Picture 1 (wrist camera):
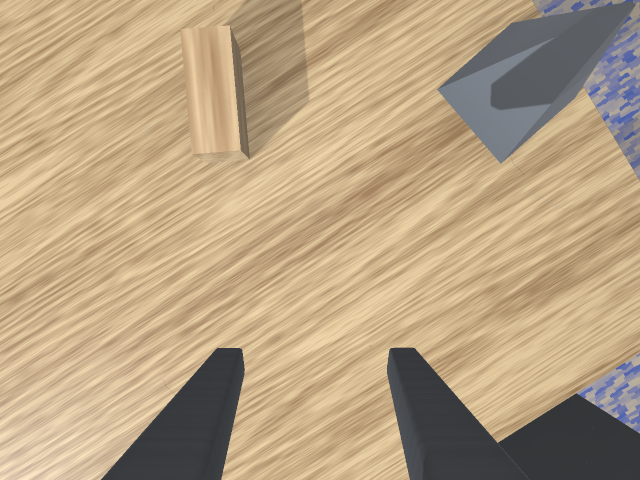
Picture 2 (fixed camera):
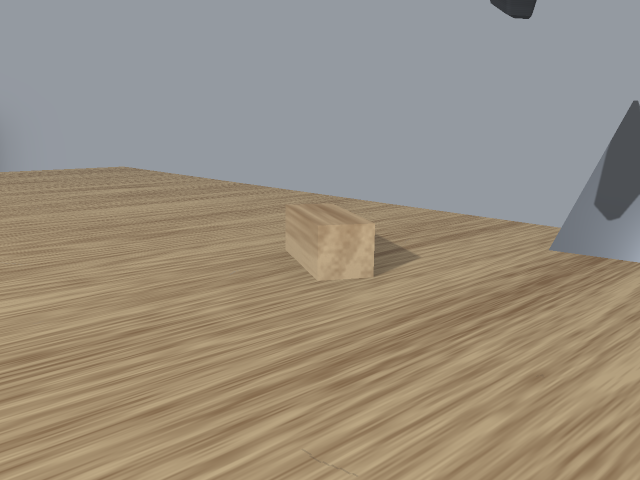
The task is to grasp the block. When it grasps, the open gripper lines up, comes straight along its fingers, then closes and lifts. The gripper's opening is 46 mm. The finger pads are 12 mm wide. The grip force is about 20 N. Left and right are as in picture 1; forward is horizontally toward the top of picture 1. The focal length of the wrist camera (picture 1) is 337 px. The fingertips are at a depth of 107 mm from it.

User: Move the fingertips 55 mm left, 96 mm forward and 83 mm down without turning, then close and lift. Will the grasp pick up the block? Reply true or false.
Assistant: true
